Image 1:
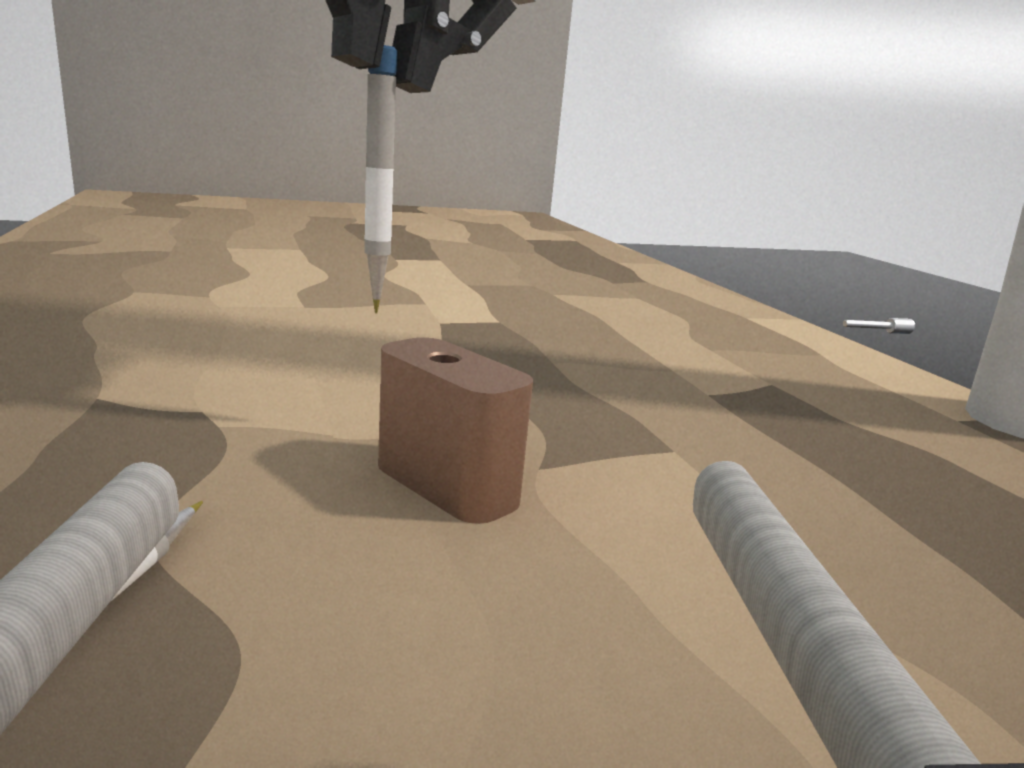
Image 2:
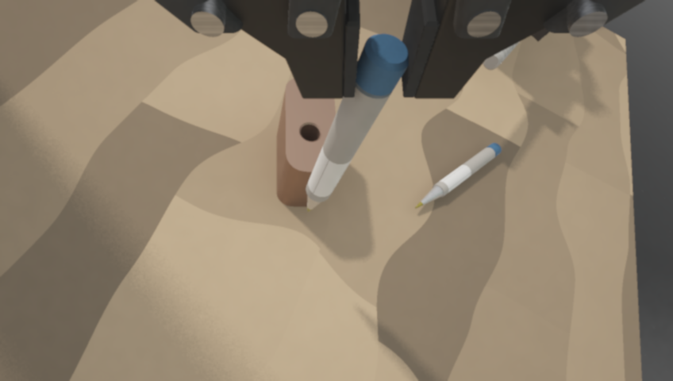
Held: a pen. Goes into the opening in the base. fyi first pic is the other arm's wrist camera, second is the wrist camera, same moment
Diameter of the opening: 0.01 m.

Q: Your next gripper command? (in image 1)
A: Shift the pen 2.43 cm right and 3.58 cm towards the camera. Then push it straight in.
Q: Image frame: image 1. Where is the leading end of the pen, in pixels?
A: [376, 313]
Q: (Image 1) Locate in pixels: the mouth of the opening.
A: [444, 357]
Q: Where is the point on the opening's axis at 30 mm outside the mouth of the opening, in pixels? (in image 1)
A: [449, 268]
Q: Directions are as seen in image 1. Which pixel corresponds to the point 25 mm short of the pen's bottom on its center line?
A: [377, 245]
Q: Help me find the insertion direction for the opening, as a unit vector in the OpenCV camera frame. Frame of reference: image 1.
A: [-0.09, 0.93, 0.35]
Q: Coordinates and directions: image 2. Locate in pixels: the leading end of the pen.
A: [308, 210]
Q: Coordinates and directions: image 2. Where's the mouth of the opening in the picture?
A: [310, 131]
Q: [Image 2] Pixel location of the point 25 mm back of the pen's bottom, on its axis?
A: [320, 187]
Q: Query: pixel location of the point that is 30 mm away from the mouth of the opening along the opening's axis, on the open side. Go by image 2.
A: [324, 91]
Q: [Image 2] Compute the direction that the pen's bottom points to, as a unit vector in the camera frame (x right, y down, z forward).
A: [-0.24, 0.39, 0.89]
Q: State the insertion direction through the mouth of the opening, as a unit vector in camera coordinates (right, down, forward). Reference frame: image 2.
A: [-0.26, 0.41, 0.88]
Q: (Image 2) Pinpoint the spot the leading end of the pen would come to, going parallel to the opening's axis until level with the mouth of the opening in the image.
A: [306, 214]
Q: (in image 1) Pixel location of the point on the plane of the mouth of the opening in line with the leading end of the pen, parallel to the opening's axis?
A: [375, 323]
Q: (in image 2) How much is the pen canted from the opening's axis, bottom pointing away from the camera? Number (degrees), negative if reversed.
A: +1.2
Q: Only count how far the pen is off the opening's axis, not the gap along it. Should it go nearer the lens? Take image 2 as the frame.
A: No
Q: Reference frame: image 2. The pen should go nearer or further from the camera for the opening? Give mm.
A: Further, 41.5 mm.
